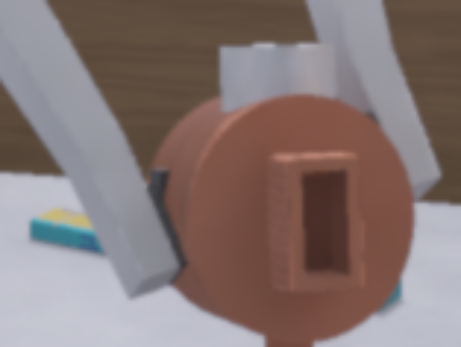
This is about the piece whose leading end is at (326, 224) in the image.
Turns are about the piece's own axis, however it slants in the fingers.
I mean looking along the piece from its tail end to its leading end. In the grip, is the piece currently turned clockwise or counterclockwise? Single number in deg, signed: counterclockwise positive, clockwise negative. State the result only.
14

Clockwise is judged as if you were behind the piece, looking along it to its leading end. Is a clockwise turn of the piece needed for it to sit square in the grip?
Yes

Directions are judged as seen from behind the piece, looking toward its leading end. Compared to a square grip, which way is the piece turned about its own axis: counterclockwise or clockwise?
Counterclockwise
